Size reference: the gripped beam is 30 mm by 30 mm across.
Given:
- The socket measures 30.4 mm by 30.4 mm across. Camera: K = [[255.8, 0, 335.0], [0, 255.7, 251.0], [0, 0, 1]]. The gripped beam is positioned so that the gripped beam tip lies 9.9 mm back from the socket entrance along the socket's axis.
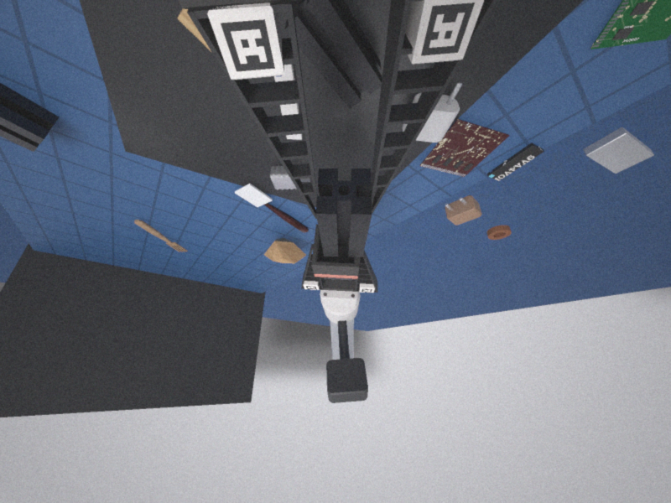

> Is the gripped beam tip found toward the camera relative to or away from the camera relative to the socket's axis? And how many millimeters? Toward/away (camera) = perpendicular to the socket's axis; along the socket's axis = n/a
Toward, 0.2 mm
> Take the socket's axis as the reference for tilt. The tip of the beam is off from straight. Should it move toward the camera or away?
toward
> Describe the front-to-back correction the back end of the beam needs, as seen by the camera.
Leaning away from the camera
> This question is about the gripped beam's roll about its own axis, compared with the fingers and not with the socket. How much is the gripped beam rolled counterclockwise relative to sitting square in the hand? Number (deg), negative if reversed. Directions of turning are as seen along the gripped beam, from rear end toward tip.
-8
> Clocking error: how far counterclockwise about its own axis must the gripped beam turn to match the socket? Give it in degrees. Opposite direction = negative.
-2
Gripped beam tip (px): (343, 239)
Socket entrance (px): (336, 244)
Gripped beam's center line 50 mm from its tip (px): (344, 206)
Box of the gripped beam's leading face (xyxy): [324, 222, 362, 257]
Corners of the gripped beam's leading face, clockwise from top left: (325, 222), (362, 222), (362, 257), (324, 256)
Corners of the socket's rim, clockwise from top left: (320, 228), (355, 229), (354, 262), (316, 260)
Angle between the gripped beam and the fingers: 7°
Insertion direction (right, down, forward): [0.02, 0.43, 0.90]
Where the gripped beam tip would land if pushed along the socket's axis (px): (343, 244)
